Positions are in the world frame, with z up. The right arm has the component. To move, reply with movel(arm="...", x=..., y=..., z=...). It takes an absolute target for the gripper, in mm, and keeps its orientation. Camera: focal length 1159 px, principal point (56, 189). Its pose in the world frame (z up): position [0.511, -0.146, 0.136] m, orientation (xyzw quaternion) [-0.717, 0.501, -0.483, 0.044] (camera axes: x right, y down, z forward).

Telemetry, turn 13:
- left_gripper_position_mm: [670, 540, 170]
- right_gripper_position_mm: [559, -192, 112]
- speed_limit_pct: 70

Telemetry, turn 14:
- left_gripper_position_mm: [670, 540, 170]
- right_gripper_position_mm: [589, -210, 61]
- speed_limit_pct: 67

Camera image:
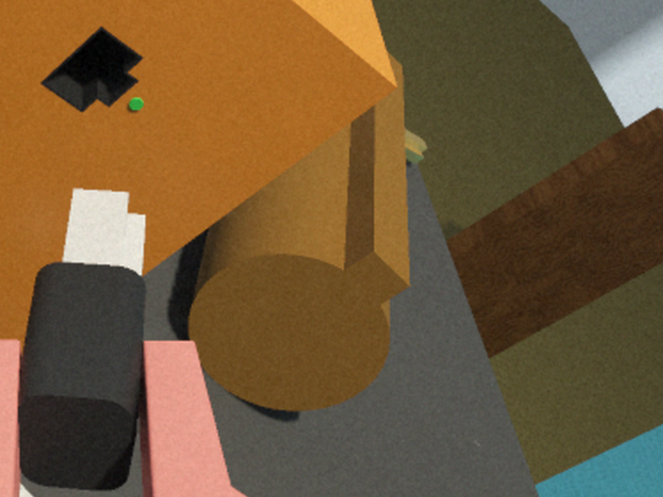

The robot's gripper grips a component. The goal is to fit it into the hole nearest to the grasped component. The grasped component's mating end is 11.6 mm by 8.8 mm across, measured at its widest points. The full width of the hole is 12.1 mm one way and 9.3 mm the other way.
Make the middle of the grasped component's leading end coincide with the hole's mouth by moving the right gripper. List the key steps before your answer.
Now at [589, -210, 61]
Move by [28, 3, 1]
x: 589 + 28 = 617
y: -210 + 3 = -207
z: 61 + 1 = 62
Final answer: movel(arm="right", x=617, y=-207, z=62)
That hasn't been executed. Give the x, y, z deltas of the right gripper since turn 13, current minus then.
[30, -18, -51]
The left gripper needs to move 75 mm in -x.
movel(arm="left", x=595, y=540, z=170)
